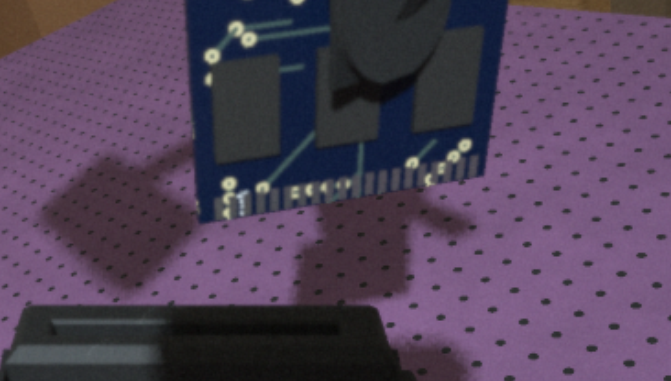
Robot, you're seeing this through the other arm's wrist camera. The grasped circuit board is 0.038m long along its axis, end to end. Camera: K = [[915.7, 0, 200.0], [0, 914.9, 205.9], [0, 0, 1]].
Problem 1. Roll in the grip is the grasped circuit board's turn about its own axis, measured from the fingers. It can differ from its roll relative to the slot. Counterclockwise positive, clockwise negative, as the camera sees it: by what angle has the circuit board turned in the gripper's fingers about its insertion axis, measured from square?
-23°
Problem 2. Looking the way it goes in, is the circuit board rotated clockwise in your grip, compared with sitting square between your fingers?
Yes
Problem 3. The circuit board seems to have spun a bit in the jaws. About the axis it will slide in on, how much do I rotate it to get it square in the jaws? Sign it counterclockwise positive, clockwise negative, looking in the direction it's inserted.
23°
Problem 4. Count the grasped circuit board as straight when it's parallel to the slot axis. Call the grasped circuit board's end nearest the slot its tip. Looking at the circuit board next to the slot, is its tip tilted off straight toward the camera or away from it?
Its tip is tilted off away from the camera.
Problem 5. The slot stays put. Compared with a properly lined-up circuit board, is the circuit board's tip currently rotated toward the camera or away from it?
The tip is rotated 7° away from the camera.
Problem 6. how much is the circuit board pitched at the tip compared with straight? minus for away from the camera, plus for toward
-7°
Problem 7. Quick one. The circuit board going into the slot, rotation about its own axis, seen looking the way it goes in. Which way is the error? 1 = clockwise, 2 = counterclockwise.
2
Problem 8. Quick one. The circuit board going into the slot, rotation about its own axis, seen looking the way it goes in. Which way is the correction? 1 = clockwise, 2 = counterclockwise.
1
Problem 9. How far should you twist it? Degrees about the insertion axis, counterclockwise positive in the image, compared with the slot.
-13
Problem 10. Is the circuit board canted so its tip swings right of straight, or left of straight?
Right
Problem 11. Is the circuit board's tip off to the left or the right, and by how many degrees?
The right, 2°
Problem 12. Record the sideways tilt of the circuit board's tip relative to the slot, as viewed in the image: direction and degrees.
Right, 2°
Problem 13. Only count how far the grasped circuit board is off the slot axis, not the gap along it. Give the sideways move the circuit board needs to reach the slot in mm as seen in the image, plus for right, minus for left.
-21.2 mm
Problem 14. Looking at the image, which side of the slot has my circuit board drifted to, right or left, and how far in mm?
Right, 21.2 mm
